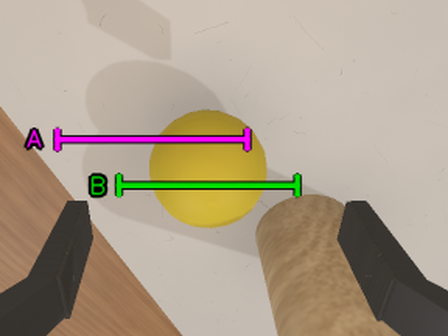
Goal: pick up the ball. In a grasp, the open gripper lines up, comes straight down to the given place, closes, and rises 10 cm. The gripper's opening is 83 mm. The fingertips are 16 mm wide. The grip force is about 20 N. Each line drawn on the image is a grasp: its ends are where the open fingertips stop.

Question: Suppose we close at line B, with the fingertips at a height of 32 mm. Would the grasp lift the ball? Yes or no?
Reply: Yes
